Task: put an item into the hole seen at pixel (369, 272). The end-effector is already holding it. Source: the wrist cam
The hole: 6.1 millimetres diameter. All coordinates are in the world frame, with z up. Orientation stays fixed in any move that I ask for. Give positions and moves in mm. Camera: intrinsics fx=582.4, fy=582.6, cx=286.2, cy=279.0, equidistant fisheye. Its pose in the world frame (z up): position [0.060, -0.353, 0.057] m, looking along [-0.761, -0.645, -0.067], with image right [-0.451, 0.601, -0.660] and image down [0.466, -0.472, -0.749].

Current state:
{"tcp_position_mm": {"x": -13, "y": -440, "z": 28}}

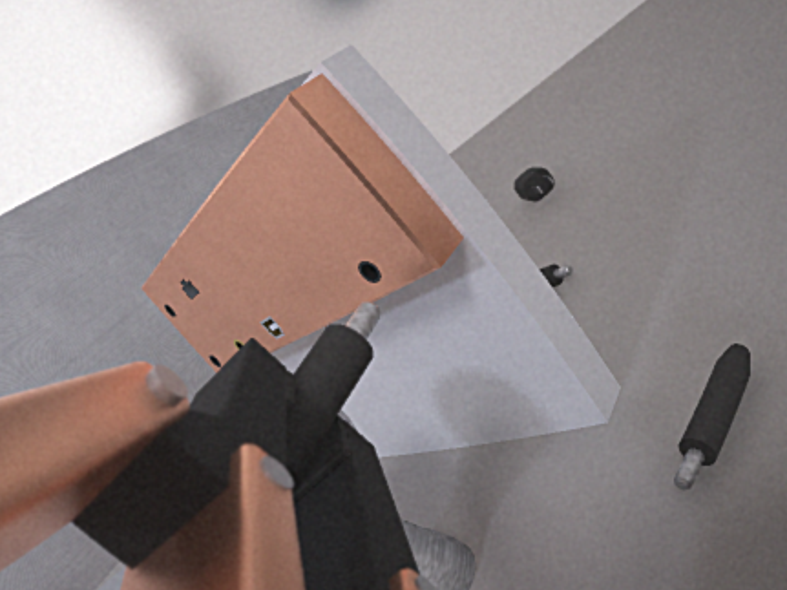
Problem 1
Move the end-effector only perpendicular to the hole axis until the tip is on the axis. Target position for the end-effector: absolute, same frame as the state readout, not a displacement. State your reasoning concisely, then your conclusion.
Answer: Now at {"x": -13, "y": -440, "z": 28}
Move by {"x": -11, "y": -36, "z": -2}
x: -13 - 11 = -24
y: -440 - 36 = -476
z: 28 - 2 = 26
So: {"x": -24, "y": -476, "z": 26}
